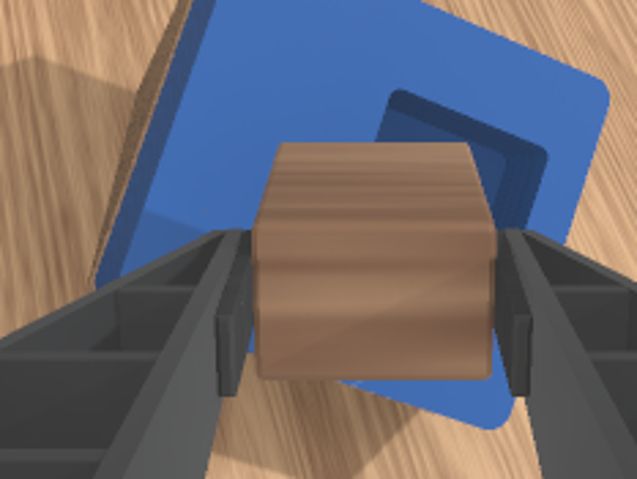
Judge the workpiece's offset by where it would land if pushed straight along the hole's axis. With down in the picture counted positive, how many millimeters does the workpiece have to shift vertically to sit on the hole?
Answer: -2.6 mm
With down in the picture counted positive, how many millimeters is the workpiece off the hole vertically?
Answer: 2.6 mm
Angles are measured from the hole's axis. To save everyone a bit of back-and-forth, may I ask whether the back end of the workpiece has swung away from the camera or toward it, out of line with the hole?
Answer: Toward
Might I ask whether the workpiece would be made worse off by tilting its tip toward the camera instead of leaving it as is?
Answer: No
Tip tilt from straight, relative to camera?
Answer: 20° away from the camera.
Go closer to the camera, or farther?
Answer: Farther.
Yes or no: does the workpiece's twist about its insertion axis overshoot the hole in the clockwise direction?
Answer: No
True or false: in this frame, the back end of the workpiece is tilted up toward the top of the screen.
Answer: False
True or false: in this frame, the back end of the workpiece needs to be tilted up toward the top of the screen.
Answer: True
